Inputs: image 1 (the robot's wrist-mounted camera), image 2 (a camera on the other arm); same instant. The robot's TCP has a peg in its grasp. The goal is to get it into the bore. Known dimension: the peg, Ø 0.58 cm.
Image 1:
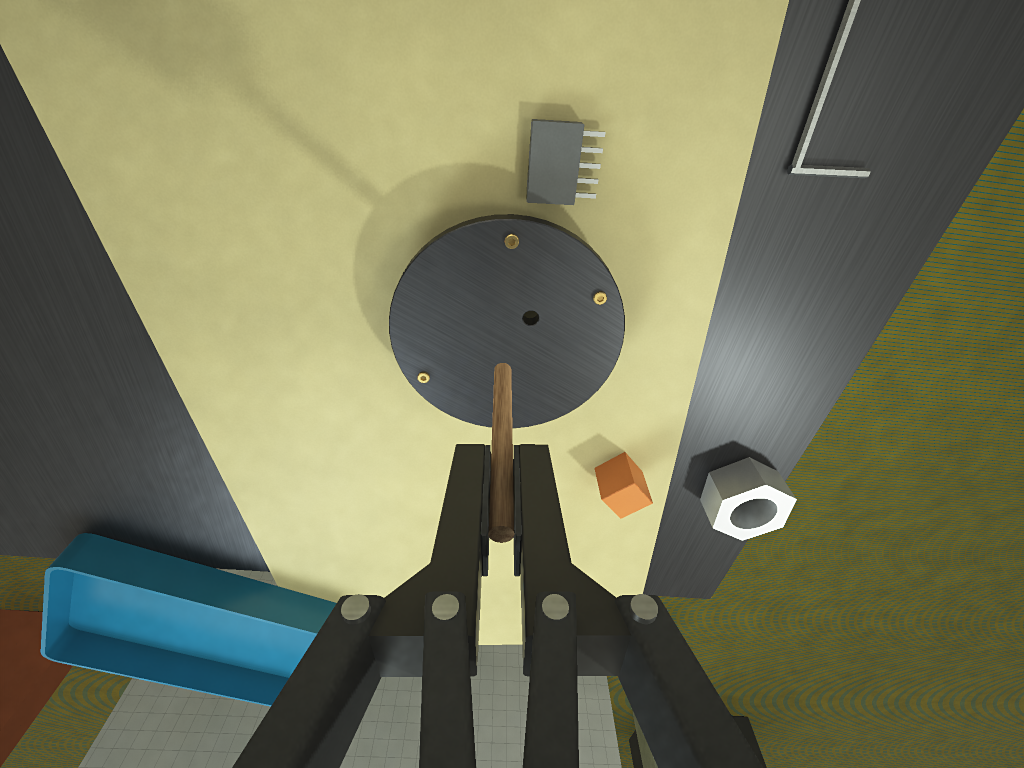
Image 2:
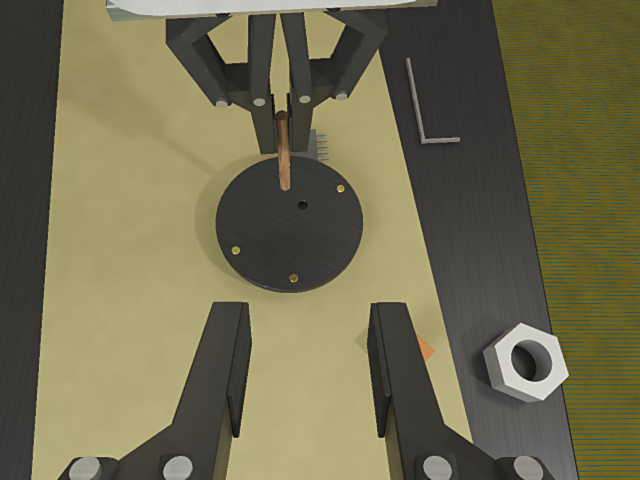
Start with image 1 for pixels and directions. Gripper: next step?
Shift the peg 11.0 mm right and 2.3 mm towards the camera. Then guide it straight in.

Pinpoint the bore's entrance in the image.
(530, 318)

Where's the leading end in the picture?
(502, 370)

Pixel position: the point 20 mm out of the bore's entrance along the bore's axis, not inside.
(533, 343)

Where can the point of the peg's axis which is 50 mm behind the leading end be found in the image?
(501, 477)

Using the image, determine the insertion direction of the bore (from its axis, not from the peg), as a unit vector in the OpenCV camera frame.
[-0.01, -0.57, 0.82]

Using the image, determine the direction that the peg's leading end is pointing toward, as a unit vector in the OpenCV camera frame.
[-0.01, -0.57, 0.82]

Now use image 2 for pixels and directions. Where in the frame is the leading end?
(285, 186)

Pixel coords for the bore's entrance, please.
(302, 205)

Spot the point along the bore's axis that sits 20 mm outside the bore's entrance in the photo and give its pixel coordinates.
(303, 190)

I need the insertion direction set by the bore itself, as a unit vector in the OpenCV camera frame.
[-0.04, 0.37, 0.93]

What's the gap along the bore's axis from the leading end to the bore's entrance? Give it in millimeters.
33.1 mm

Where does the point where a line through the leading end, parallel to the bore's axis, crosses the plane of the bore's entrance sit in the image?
(286, 210)

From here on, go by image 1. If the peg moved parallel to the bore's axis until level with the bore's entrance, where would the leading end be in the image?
(503, 324)
